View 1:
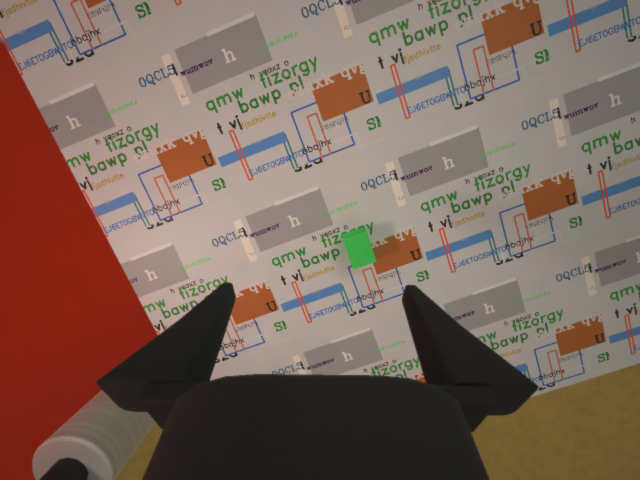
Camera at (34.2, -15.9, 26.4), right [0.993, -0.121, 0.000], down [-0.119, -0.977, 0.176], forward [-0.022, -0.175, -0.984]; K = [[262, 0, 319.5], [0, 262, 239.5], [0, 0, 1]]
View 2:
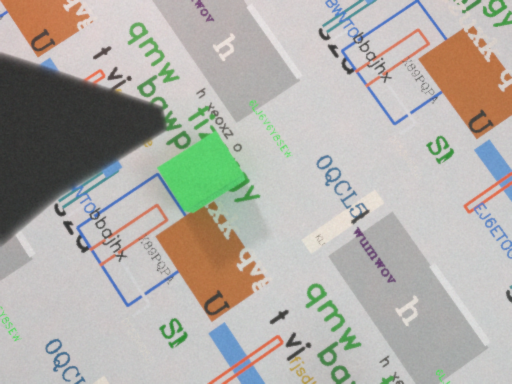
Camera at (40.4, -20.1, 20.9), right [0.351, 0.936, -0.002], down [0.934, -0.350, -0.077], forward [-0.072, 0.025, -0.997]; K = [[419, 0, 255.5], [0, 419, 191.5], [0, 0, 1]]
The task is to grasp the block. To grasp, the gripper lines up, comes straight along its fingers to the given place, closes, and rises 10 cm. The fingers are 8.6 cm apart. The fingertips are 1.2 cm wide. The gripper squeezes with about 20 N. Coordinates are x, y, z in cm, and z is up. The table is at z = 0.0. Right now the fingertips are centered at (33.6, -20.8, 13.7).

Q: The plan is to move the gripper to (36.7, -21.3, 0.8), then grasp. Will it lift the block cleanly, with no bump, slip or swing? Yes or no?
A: Yes
